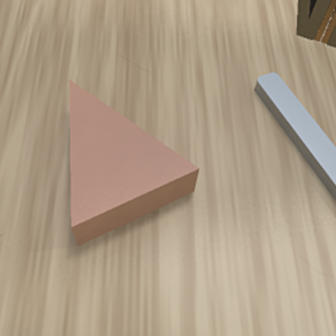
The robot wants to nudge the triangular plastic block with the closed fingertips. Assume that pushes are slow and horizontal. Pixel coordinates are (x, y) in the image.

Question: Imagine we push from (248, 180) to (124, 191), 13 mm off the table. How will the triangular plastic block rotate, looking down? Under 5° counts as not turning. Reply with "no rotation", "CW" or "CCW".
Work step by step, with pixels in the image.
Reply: In the image, it goes mostly left.
The center of mass is at (113, 165).
The push's line passes below the center of mass.
Pushing left, below the center of mass, turns it clockwise.
Answer: CW
